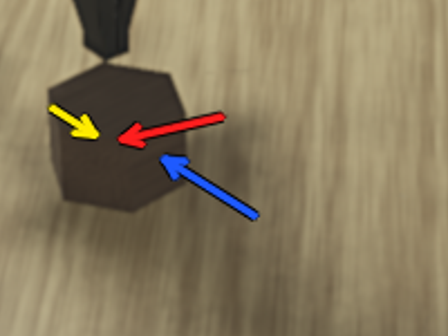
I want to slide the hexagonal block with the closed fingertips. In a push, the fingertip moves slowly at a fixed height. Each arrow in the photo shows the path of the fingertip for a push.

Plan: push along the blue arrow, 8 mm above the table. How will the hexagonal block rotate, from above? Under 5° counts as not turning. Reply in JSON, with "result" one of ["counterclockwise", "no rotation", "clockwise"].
{"result": "counterclockwise"}
